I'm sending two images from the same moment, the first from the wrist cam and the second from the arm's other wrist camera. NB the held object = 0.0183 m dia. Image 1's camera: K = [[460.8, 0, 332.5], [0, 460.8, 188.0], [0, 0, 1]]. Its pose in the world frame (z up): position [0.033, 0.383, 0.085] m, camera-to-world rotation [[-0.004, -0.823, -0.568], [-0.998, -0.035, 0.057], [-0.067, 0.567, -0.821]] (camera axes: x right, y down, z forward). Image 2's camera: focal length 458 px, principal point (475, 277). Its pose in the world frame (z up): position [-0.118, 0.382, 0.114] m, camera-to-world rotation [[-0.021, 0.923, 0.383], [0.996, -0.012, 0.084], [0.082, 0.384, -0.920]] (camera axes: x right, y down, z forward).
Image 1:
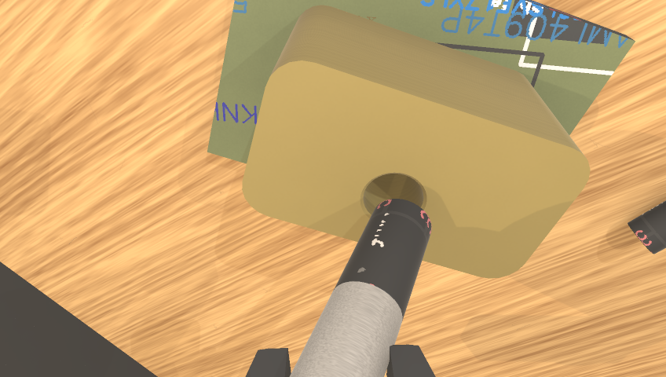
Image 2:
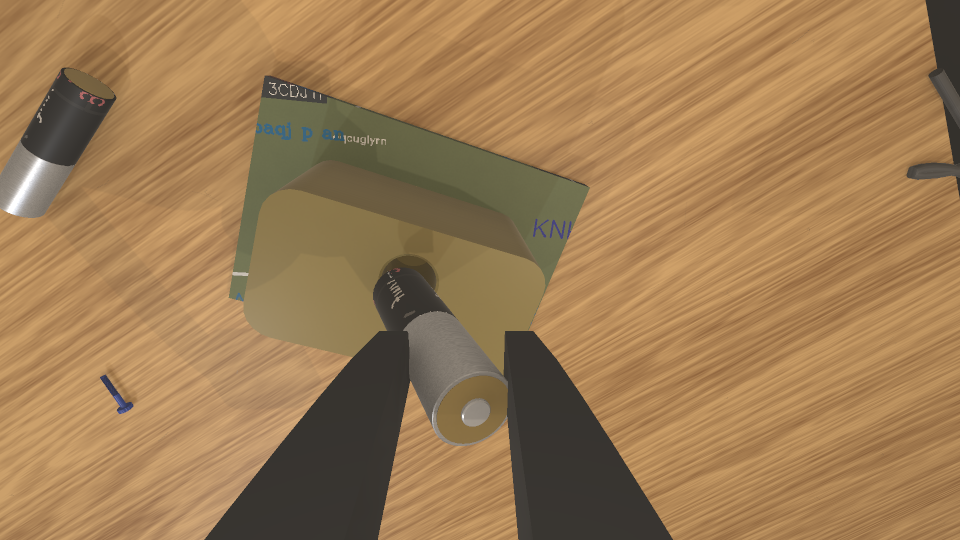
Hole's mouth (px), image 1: (393, 200)
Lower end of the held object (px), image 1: (401, 222)
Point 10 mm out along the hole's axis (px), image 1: (394, 219)
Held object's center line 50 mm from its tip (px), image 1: (345, 359)
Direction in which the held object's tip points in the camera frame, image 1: [0.36, -0.55, 0.76]
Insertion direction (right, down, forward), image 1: [0.07, -0.57, 0.82]
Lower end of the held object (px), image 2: (400, 293)
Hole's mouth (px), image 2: (408, 282)
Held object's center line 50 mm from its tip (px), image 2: (450, 372)
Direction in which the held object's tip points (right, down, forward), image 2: [-0.38, -0.35, 0.86]
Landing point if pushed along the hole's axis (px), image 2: (402, 280)
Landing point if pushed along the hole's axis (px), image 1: (399, 202)
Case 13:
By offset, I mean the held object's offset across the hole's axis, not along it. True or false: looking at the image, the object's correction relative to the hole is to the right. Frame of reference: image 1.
False
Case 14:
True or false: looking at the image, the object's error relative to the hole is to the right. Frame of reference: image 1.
True
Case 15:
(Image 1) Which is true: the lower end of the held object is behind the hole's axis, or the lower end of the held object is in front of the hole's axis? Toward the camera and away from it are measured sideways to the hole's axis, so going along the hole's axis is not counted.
Behind
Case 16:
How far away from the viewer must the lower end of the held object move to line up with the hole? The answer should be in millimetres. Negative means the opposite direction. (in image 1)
-0.9
